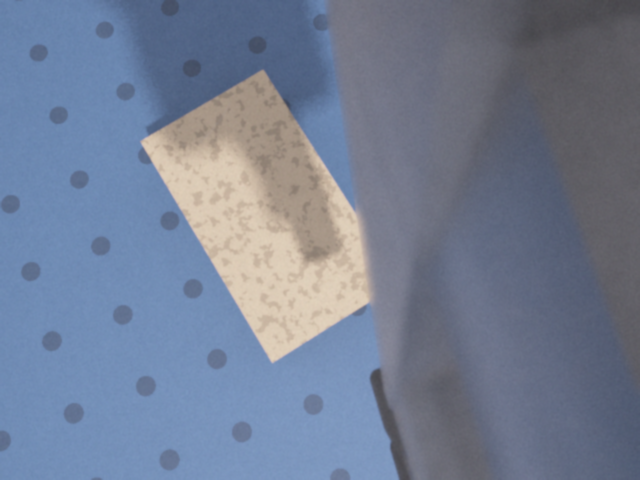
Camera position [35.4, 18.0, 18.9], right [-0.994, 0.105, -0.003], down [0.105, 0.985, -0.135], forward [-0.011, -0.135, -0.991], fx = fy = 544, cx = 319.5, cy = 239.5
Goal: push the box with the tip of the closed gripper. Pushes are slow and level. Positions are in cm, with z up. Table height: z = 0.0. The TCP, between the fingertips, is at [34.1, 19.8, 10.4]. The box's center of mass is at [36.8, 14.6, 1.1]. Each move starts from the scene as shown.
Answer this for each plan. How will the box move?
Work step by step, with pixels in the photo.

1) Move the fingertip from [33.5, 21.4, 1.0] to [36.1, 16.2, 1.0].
Center of mass: [270, 216]
Path: [393, 416] to [297, 261]
The line of the push goes through the center of mass.
That leaves almost no lever to turn it.
Answer: It slides along with almost no turn.

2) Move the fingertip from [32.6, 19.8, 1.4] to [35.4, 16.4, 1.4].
Center of mass: [270, 216]
Path: [418, 364] to [317, 264]
The line of the push goes through the center of mass.
That leaves almost no lever to turn it.
Answer: It slides along with almost no turn.
